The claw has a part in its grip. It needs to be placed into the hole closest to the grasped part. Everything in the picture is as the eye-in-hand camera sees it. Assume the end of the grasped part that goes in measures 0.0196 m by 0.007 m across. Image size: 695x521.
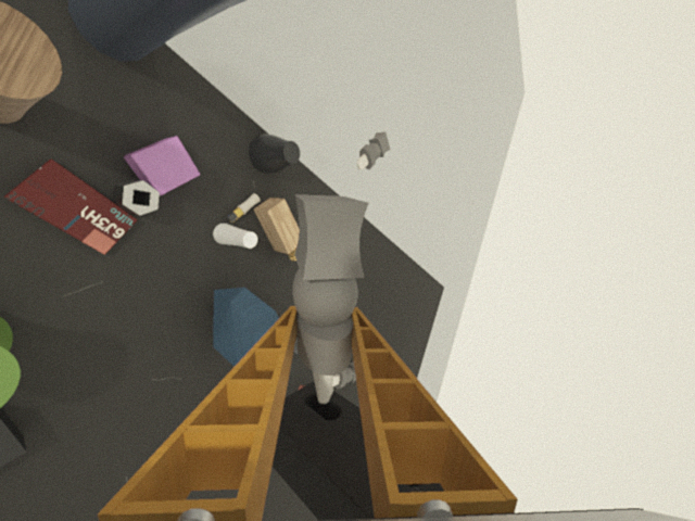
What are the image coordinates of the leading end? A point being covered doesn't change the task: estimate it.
(322, 393)
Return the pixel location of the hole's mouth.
(321, 405)
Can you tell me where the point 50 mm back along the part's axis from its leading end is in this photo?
(324, 292)
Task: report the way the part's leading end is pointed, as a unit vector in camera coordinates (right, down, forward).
[-0.05, 0.96, 0.26]
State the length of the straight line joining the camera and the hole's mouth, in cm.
15.8 cm
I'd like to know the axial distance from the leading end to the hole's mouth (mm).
9.0 mm
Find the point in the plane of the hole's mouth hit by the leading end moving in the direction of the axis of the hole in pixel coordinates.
(322, 409)
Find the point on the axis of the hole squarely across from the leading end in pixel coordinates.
(321, 388)
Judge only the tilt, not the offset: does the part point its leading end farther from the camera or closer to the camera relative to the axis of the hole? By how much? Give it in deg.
Farther, 1.5°
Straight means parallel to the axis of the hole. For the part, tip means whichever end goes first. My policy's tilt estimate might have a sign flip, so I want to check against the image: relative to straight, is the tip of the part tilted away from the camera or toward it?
The tip is tilted away from the camera.
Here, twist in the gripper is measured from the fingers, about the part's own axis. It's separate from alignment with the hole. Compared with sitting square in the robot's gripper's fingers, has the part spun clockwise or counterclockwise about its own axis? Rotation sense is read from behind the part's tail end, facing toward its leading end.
Counterclockwise
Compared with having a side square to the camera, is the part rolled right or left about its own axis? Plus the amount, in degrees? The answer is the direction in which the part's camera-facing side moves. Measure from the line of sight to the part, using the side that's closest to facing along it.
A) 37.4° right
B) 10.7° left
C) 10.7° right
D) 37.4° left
C
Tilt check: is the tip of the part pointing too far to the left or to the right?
left
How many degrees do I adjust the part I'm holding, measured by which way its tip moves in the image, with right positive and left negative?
2.3°
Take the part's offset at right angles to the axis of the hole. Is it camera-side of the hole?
Yes.
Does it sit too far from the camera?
No.
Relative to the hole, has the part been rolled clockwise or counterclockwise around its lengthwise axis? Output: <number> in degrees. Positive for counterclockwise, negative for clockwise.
-31.8
